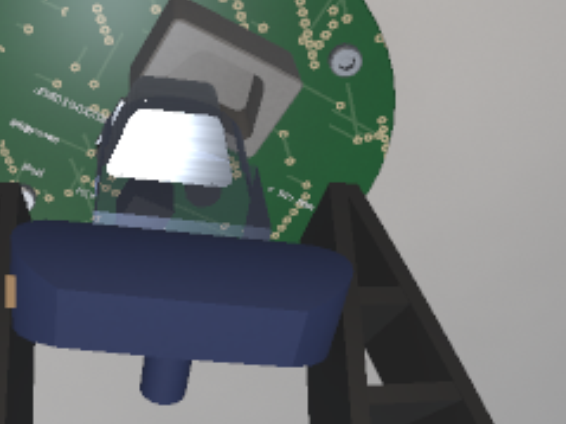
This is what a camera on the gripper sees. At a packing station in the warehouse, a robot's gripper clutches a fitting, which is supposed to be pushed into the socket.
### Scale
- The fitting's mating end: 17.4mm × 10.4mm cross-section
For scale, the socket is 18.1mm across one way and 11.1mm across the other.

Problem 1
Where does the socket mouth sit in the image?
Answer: (216, 92)
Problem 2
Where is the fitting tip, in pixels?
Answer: (171, 109)
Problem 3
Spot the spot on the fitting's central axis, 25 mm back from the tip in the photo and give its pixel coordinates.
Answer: (175, 192)
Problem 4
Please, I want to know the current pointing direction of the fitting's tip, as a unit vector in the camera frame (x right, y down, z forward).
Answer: [0.02, -0.53, 0.85]
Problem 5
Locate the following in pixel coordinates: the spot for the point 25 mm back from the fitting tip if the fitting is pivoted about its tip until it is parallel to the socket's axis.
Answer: (176, 208)
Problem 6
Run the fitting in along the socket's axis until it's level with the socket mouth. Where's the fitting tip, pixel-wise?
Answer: (170, 90)
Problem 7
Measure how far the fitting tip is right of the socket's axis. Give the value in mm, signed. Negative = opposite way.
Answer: -6.9
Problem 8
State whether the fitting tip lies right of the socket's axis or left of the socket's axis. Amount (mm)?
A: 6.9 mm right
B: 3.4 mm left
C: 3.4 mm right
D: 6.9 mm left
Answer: D
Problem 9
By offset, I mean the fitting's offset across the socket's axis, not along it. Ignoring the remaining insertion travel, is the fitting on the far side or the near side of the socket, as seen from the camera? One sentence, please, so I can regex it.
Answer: It is on the near side.
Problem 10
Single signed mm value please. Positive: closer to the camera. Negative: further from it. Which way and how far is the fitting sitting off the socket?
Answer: 1.0
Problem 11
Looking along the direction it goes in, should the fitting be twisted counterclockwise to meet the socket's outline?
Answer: No.
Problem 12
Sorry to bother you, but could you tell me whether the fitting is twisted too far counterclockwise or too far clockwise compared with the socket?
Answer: Counterclockwise
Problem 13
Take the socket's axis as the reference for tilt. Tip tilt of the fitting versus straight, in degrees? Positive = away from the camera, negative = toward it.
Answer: +5°
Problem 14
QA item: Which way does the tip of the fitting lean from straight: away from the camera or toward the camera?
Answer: The tip leans 5° away from the camera.
